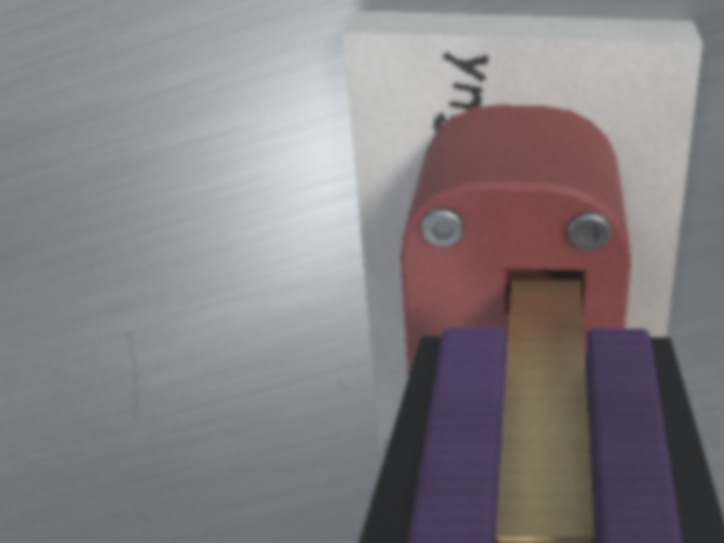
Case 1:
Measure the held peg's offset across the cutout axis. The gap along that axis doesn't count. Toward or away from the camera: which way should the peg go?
Toward the camera

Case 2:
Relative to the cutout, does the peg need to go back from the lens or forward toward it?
Forward toward the lens, 0.7 mm.

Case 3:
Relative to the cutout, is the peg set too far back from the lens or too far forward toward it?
Too far back from the lens, 0.7 mm.
